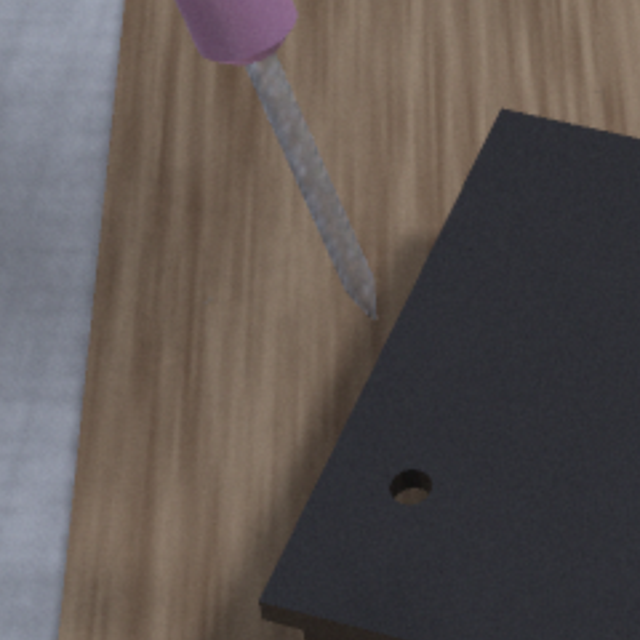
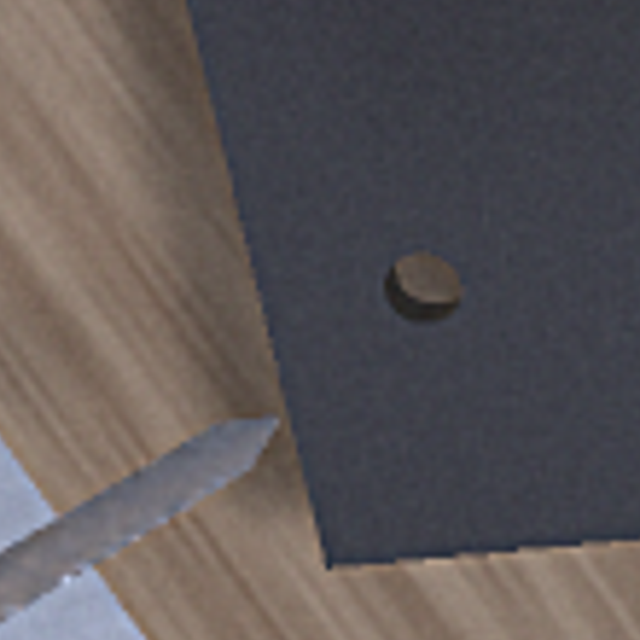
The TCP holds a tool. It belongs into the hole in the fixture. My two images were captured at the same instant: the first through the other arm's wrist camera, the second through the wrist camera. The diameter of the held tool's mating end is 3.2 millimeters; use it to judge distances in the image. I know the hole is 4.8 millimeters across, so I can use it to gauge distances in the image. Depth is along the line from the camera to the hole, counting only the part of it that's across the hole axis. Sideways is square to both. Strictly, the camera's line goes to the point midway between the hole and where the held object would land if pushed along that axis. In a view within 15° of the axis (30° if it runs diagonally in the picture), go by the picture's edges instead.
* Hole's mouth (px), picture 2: (423, 288)
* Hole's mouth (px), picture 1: (410, 487)
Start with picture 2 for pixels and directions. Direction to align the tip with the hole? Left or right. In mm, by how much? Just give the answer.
Right, 3.6 mm
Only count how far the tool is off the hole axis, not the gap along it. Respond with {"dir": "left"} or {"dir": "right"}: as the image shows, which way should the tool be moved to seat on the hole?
{"dir": "right"}
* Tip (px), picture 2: (275, 420)
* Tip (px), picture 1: (374, 318)
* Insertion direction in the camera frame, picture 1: [-0.02, 0.72, 0.69]
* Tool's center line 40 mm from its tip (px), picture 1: (241, 17)
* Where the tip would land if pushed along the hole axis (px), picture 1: (394, 465)
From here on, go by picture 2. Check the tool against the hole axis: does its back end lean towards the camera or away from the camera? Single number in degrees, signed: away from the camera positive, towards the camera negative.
7
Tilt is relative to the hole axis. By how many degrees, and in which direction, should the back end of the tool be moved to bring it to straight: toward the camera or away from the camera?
7°, toward the camera
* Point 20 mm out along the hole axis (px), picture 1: (397, 377)
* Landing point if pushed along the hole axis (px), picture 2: (369, 263)
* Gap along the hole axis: 26.3 mm
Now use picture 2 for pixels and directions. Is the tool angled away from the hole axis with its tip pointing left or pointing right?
Right
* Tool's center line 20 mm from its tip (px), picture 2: (83, 536)
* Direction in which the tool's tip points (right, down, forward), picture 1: [0.24, 0.80, 0.55]
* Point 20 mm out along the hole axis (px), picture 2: (356, 407)
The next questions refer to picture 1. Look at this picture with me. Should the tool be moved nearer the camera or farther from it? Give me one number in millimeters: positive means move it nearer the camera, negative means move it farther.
+3.3 mm
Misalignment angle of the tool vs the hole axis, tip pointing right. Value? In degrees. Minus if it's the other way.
13
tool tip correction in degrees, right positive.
-13
